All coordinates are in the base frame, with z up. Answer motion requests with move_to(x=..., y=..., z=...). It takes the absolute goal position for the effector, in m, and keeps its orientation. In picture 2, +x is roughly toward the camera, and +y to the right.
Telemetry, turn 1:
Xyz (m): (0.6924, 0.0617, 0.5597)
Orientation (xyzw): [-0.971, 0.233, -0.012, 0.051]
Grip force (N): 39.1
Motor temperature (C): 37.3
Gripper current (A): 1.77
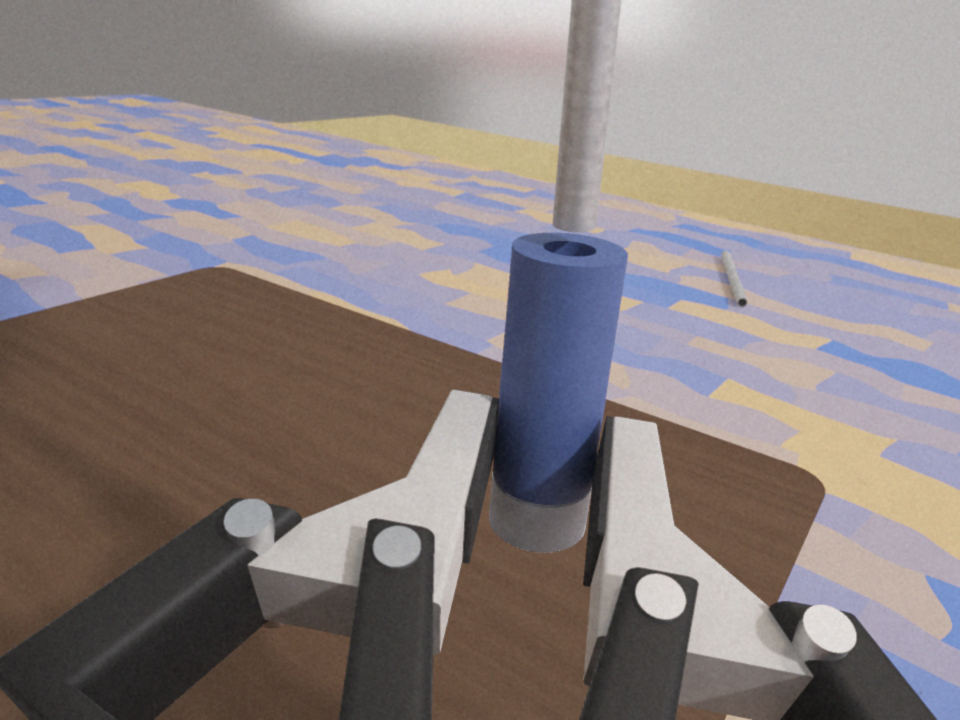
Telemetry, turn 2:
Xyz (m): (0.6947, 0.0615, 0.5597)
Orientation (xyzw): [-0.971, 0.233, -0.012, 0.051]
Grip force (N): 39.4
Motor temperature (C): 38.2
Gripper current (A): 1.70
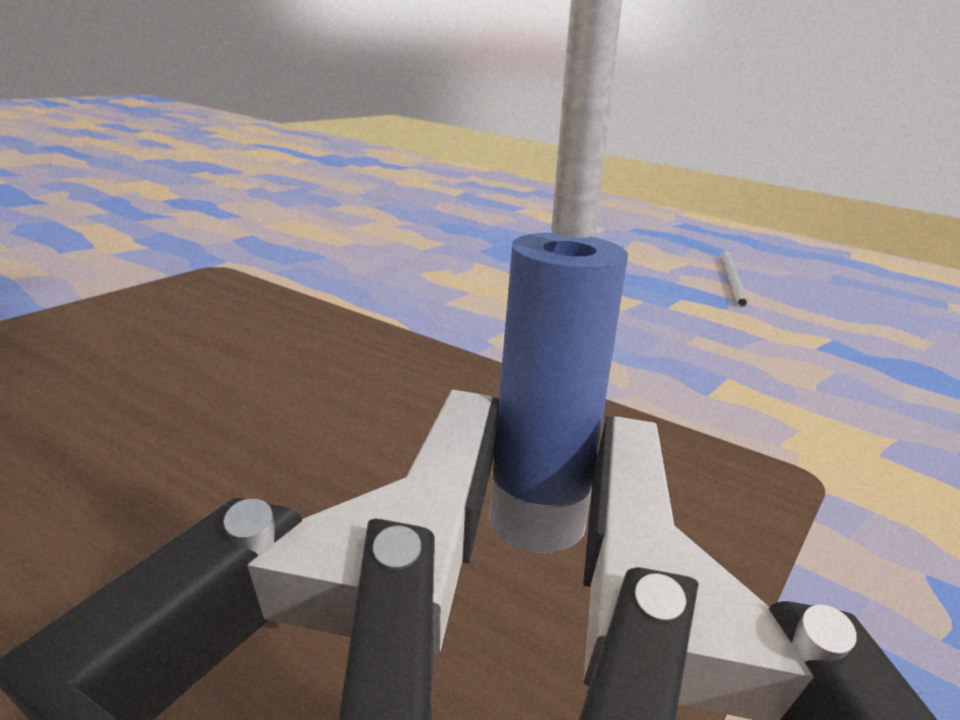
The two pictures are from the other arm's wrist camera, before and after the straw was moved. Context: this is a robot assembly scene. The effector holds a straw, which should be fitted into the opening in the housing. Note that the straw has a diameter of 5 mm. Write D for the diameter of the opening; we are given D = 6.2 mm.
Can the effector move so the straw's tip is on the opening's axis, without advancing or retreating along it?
move_to(x=0.6935, y=0.0614, z=0.5597)
